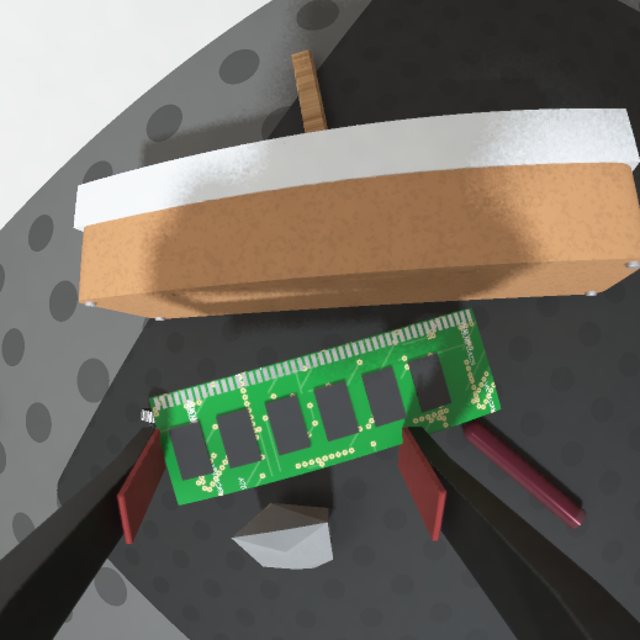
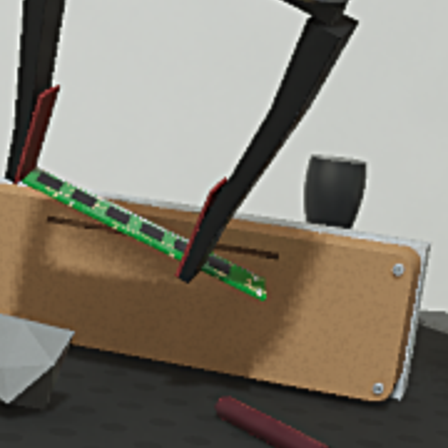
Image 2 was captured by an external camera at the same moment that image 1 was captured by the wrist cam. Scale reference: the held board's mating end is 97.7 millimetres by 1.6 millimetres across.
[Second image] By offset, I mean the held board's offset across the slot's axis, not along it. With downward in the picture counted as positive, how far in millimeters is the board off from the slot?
-6 mm
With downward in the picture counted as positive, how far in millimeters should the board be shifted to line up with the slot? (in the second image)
+6 mm
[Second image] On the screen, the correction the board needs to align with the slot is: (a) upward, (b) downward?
(b) downward
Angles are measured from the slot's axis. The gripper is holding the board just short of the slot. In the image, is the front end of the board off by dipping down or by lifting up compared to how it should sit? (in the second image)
up
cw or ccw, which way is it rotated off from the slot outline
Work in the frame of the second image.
cw
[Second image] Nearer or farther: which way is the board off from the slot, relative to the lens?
Nearer
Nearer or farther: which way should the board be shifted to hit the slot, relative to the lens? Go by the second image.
Farther
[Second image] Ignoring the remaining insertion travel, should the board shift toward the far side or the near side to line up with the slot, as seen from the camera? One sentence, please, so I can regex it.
It should shift toward the far side.
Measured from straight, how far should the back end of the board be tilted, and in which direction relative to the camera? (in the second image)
12°, away from the camera
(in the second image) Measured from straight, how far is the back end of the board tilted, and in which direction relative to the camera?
12°, toward the camera
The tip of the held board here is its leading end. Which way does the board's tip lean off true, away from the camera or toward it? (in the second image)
Away
